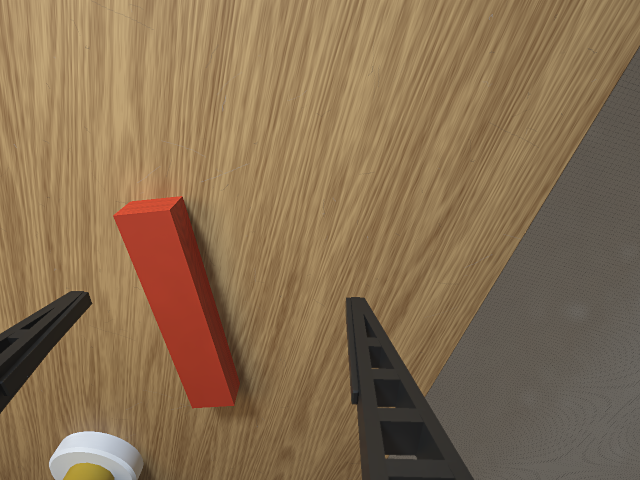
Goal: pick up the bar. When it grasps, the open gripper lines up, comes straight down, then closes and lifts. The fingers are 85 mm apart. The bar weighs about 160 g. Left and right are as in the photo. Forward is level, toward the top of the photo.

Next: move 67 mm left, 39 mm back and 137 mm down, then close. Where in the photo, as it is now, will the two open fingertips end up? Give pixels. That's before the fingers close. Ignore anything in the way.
[121, 223] and [240, 226]

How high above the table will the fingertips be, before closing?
8 mm

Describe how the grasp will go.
It's held firmly, and lifts cleanly.
